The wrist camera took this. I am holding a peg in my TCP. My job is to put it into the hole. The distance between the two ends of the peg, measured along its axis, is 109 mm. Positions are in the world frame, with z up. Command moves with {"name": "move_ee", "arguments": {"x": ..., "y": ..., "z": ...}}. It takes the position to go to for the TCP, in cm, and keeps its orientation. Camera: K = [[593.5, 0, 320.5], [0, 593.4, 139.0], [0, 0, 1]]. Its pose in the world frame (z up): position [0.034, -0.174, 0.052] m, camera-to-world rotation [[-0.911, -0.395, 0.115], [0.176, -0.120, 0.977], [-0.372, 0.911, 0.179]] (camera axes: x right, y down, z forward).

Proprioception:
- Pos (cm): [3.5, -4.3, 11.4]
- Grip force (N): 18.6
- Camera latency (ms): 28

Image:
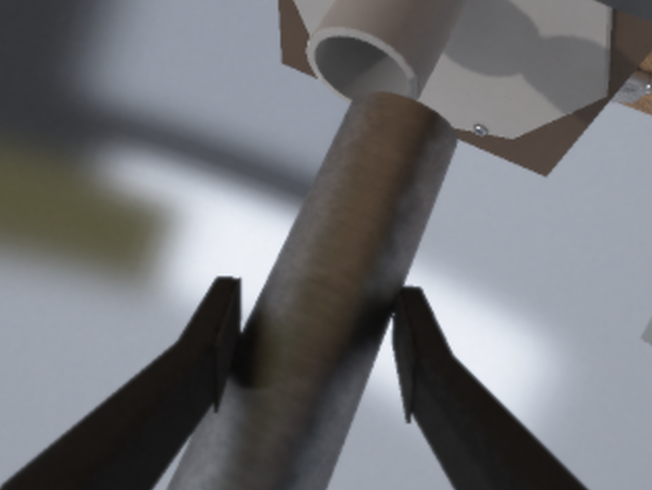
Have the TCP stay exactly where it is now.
{"name": "move_ee", "arguments": {"x": 3.5, "y": -4.3, "z": 11.4}}

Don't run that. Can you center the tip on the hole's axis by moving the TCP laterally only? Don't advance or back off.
{"name": "move_ee", "arguments": {"x": 5.2, "y": -3.8, "z": 11.7}}
